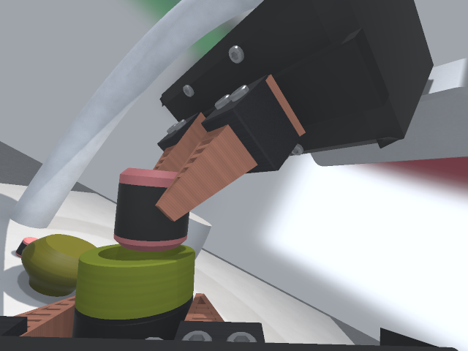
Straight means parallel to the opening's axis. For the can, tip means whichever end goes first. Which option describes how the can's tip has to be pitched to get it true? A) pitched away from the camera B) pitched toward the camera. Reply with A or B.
B
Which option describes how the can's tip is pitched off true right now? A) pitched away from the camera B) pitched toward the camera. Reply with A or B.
A
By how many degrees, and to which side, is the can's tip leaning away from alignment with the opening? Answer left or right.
2 degrees, left
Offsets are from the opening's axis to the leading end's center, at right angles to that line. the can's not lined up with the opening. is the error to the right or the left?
to the right
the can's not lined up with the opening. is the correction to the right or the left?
to the left
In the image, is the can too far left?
No
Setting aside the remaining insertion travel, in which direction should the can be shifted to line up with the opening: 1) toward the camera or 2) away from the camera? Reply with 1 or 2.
1
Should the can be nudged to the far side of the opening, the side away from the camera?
No
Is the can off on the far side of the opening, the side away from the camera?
Yes
